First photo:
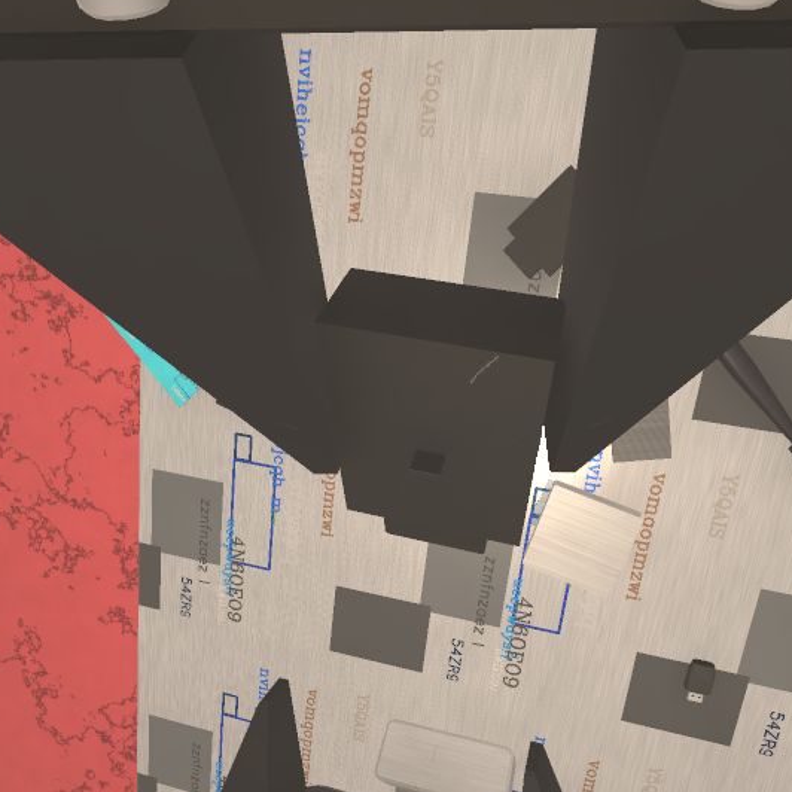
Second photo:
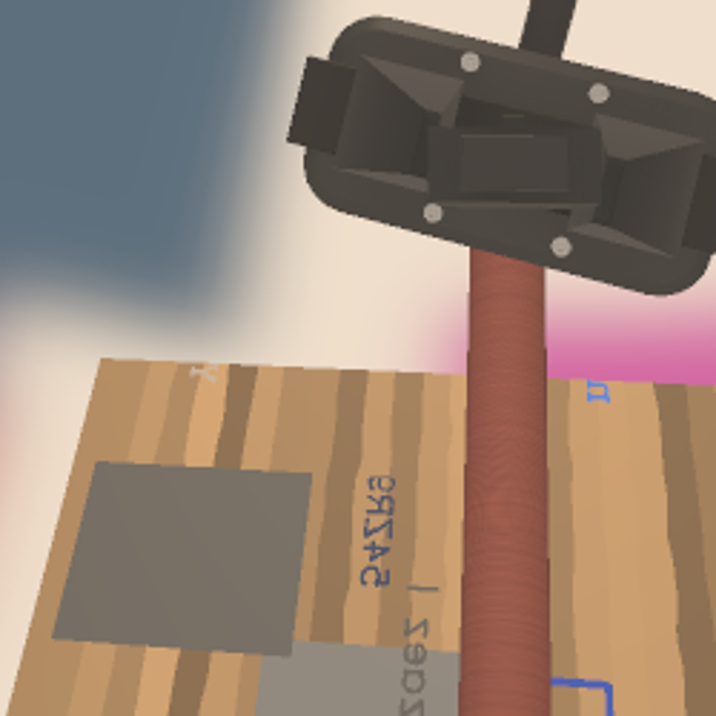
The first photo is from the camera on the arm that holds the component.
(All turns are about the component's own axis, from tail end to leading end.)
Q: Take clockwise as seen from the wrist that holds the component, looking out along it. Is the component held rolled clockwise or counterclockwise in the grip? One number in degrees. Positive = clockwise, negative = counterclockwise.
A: 14

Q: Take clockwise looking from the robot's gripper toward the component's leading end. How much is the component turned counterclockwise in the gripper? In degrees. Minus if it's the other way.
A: -14
